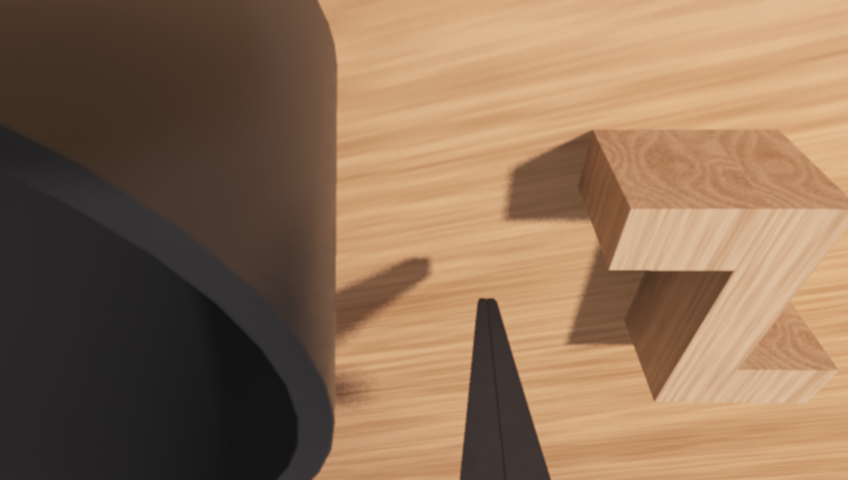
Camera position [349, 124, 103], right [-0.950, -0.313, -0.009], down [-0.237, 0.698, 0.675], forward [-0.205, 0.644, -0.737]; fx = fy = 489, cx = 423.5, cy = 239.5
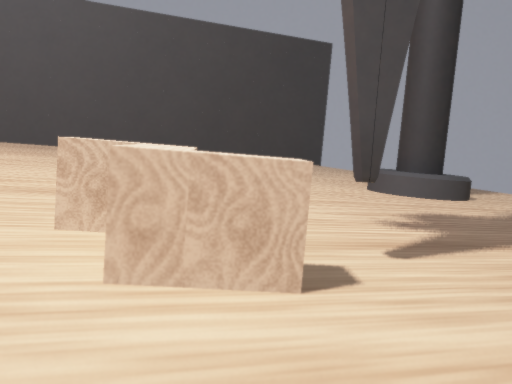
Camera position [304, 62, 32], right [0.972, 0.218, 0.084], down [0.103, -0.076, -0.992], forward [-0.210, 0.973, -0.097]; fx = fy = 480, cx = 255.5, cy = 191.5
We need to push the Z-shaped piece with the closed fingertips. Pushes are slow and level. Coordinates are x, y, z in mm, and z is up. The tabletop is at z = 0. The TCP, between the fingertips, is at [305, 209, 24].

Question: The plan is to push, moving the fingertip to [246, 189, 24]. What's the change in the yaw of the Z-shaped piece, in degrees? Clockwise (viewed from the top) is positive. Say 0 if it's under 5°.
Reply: 0

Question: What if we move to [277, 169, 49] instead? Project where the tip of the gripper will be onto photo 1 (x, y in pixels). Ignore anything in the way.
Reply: [742, 313]

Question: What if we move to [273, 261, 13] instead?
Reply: [510, 392]
